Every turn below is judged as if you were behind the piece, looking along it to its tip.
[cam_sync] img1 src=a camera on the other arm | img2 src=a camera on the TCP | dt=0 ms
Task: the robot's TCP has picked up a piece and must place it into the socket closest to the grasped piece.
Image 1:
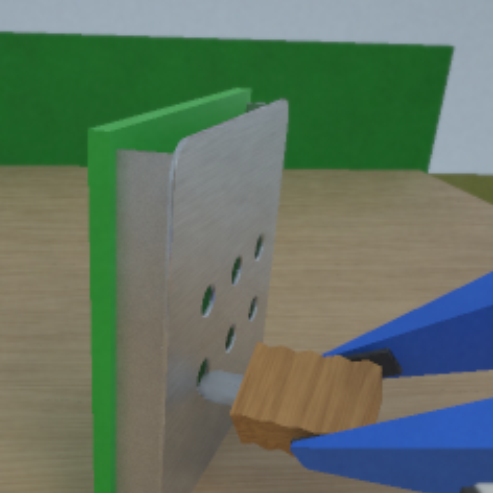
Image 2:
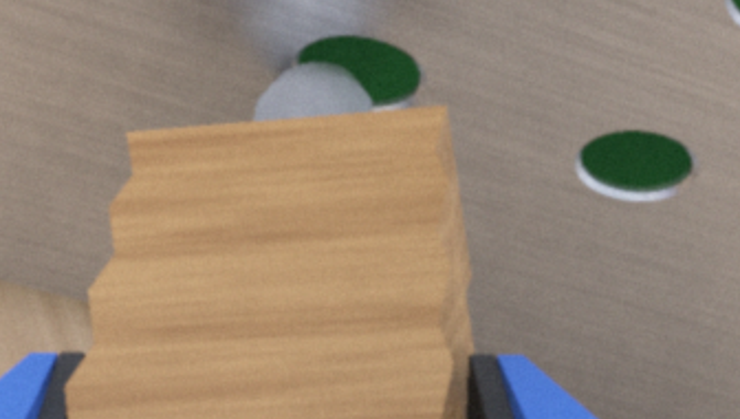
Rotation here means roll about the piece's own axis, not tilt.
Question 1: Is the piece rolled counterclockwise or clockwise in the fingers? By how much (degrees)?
Counterclockwise, 10.8°
